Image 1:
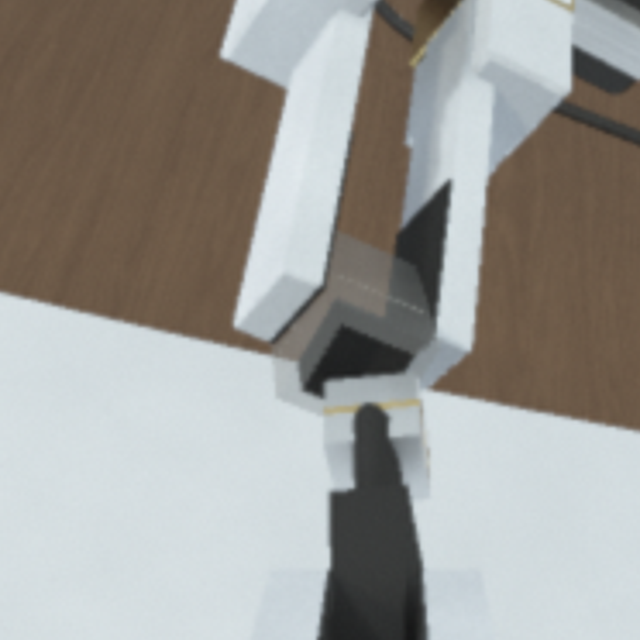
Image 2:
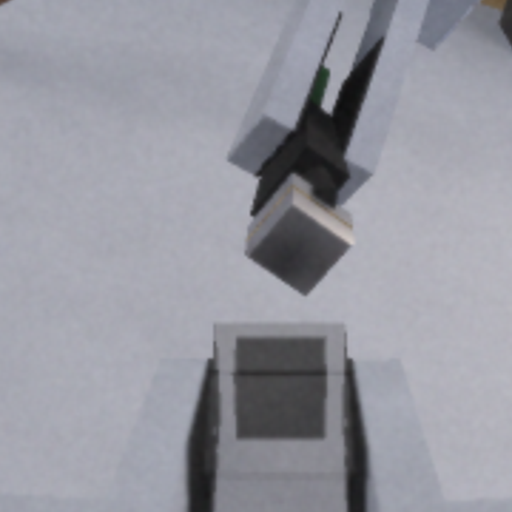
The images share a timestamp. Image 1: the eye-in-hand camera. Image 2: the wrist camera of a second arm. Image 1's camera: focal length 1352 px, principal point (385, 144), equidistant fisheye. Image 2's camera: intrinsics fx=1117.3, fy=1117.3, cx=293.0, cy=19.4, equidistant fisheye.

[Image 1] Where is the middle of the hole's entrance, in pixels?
(358, 373)
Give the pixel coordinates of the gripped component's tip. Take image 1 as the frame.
(378, 407)
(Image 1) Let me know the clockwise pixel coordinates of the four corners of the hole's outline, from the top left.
(341, 324), (416, 355), (375, 420), (301, 390)
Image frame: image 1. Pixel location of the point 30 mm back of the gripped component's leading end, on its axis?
(377, 616)
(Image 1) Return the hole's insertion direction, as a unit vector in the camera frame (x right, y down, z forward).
[-0.12, -0.37, 0.92]
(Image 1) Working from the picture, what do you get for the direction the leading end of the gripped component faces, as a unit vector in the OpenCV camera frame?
[0.00, -0.55, 0.84]
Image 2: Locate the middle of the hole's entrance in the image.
(281, 368)
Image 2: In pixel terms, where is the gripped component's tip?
(299, 251)
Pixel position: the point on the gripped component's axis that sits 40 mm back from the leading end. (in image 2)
(300, 146)
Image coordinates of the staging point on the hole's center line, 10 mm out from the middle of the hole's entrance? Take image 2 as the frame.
(281, 315)
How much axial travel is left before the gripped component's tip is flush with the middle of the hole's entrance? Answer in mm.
17 mm
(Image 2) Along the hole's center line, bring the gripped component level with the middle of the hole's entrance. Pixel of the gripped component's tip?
(299, 339)
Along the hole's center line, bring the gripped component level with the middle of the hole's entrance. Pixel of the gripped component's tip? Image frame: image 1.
(362, 334)
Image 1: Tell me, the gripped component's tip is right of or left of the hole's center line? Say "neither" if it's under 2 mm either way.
neither
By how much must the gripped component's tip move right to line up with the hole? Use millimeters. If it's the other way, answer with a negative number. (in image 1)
-1
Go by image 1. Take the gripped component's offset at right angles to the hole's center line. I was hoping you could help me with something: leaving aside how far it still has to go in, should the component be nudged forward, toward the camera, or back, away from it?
back
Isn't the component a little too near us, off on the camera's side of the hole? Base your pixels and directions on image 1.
Yes
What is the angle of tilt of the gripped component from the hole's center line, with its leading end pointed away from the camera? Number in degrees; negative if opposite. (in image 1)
-10
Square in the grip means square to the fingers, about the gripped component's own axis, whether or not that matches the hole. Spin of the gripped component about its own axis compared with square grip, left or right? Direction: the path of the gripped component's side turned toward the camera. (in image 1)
left
